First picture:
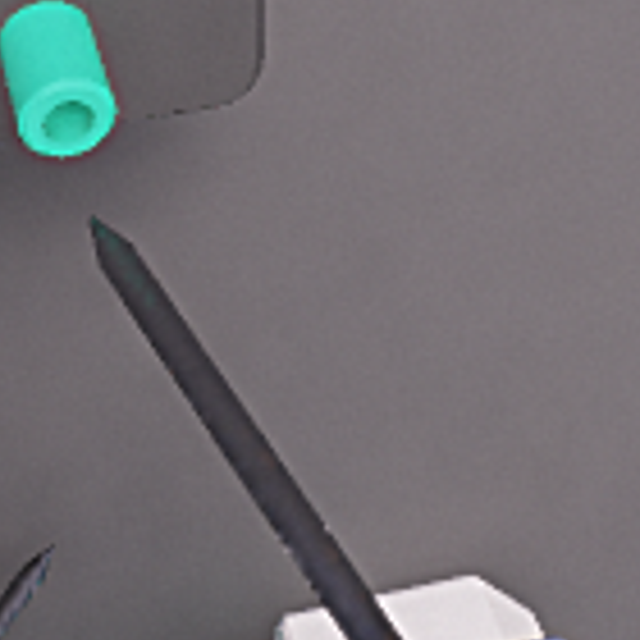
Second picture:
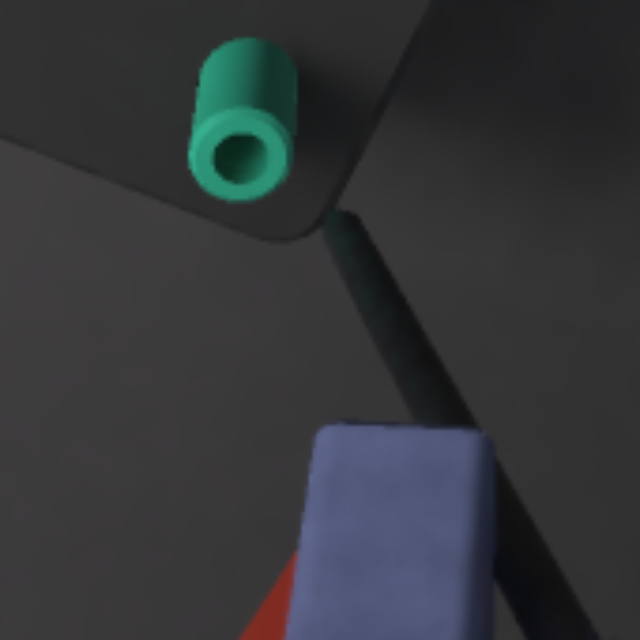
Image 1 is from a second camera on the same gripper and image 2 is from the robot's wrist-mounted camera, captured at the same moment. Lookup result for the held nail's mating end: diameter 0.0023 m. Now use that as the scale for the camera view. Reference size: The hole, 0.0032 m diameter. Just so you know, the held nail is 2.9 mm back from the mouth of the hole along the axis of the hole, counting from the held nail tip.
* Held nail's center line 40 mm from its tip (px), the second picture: (520, 561)
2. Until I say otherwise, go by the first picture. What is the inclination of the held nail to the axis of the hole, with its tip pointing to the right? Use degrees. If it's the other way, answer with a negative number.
-14
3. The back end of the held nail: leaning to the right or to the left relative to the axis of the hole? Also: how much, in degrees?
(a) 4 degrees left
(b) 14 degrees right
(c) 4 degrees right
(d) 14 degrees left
b
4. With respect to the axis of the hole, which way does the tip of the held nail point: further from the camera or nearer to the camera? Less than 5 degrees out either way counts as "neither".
Nearer
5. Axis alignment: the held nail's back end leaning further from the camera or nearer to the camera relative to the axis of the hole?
Further
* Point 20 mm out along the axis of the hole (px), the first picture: (136, 357)
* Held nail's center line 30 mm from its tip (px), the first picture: (350, 603)
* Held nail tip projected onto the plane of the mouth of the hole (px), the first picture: (82, 187)
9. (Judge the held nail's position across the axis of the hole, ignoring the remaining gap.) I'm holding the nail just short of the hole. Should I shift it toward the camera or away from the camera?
I should shift it toward the camera.
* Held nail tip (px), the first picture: (90, 217)
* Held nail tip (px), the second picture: (330, 210)
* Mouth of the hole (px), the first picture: (68, 122)
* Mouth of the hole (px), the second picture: (240, 158)
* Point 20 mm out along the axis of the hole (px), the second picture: (218, 376)
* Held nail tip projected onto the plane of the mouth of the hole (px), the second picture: (331, 182)
